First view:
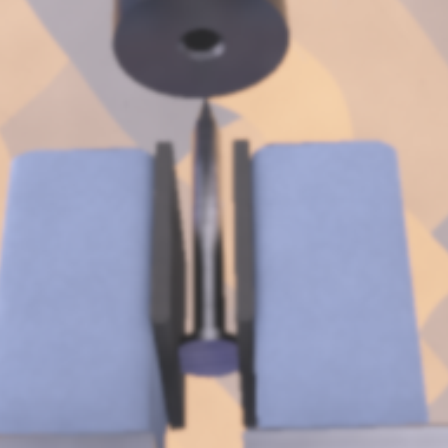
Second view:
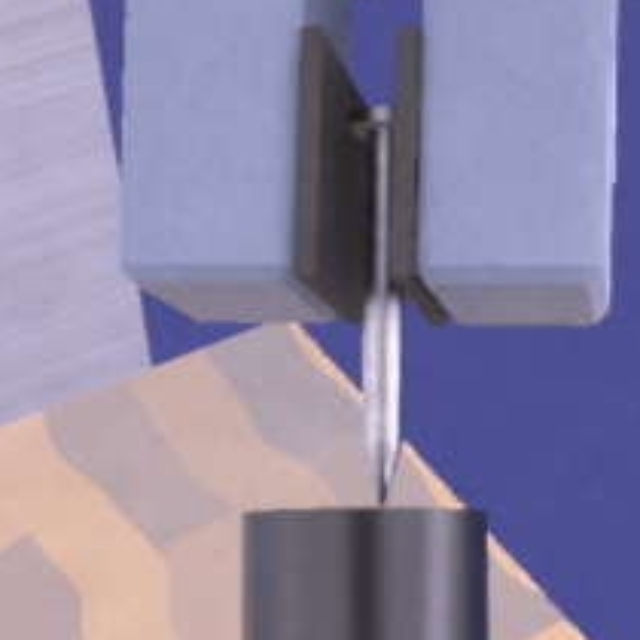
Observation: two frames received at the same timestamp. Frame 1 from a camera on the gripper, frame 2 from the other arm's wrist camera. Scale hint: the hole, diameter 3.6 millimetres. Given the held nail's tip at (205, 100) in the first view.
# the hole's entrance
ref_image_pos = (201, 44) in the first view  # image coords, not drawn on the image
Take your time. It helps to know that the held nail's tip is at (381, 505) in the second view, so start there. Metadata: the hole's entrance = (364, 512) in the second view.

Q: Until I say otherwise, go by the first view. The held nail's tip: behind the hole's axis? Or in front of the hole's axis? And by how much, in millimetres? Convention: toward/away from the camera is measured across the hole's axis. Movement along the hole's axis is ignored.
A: behind, 8 mm

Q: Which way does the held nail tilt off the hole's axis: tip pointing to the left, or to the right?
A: right

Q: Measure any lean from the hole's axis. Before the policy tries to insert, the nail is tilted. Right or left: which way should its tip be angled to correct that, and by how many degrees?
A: Left, 2 degrees

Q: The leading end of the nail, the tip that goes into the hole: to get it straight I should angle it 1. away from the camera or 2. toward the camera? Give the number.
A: 2

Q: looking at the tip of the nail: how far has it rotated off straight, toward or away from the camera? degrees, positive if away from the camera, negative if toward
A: +2°

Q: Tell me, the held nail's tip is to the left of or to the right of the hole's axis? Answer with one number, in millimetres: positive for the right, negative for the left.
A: 0
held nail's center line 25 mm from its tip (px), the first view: (209, 323)
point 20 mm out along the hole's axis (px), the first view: (210, 222)
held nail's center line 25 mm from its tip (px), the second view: (385, 163)
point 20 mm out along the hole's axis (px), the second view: (362, 223)
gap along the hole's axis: 1 mm
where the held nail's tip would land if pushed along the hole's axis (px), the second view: (381, 517)
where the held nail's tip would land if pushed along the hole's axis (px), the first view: (205, 93)

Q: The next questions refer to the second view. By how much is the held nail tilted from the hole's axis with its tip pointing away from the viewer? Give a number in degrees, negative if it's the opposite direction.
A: 2

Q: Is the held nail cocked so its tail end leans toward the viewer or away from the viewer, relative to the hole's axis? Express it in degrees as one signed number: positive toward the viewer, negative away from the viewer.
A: 2

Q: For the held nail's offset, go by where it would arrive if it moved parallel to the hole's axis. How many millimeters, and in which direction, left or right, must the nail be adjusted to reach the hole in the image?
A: 1 mm, left

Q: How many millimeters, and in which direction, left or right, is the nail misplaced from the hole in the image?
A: 1 mm, right
